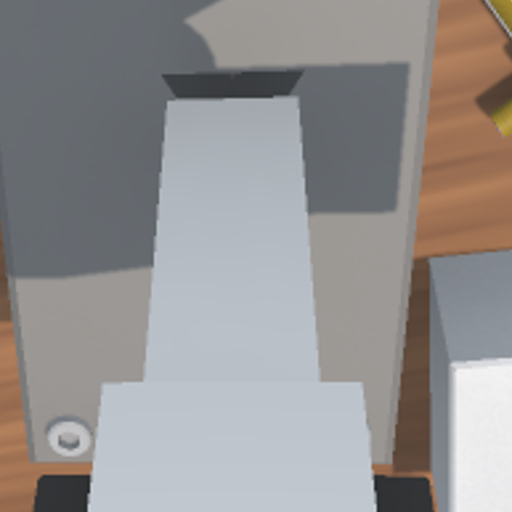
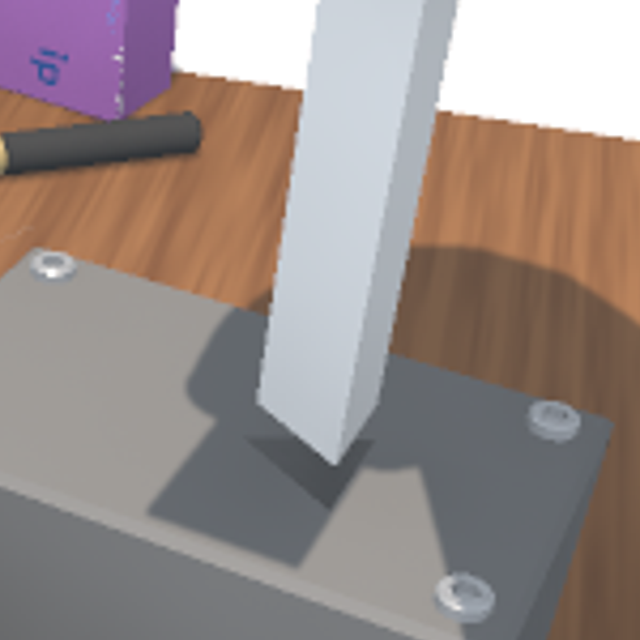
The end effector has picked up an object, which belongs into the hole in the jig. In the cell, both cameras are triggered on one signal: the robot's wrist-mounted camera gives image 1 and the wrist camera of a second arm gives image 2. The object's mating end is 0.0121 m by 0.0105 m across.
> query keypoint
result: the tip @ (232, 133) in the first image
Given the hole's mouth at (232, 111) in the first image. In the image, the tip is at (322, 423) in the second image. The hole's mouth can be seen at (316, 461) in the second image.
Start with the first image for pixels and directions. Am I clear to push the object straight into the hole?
Yes. It's lined up and straight, so push it straight in.
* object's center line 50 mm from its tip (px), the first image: (230, 468)
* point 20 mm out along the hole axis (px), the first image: (231, 213)
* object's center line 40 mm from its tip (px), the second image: (392, 39)
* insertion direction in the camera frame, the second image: [-0.03, 0.79, 0.61]
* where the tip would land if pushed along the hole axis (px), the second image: (316, 461)
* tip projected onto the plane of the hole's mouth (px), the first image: (232, 111)
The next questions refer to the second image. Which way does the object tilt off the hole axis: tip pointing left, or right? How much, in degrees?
0.0°
